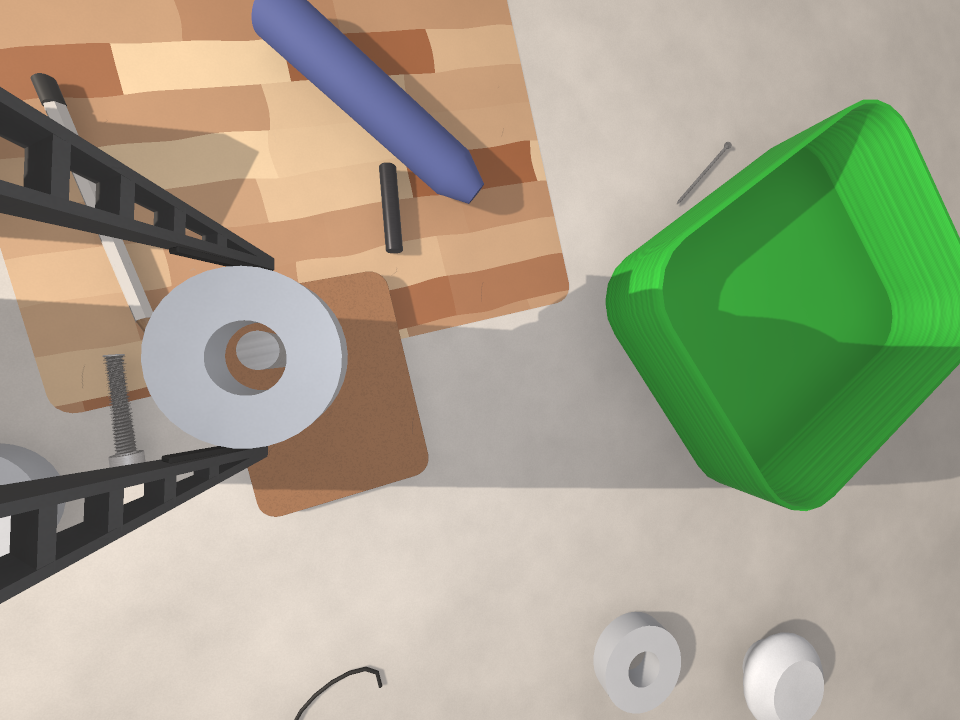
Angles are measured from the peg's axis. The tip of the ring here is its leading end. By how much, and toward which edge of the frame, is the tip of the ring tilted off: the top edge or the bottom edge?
2.0° toward the top edge
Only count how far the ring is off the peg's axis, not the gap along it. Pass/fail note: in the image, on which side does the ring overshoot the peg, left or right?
Right
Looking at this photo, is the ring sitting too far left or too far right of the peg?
It's sitting too far right.
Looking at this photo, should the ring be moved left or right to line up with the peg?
It should be moved left.
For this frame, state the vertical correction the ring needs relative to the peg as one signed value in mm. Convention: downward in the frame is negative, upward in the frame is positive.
+2 mm
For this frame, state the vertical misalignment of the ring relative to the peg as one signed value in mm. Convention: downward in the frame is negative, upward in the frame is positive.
-2 mm
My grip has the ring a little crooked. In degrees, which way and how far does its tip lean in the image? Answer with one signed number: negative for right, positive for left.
-2.5°
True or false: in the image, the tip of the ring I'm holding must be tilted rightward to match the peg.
False
